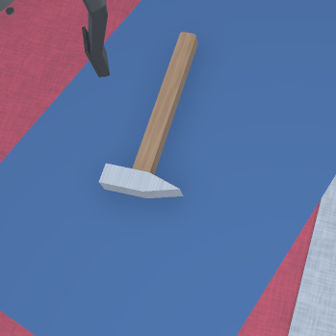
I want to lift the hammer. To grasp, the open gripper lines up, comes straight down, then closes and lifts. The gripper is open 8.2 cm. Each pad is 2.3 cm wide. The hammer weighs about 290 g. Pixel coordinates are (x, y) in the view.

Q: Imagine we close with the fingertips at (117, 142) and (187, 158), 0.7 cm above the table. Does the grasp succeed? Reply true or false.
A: true
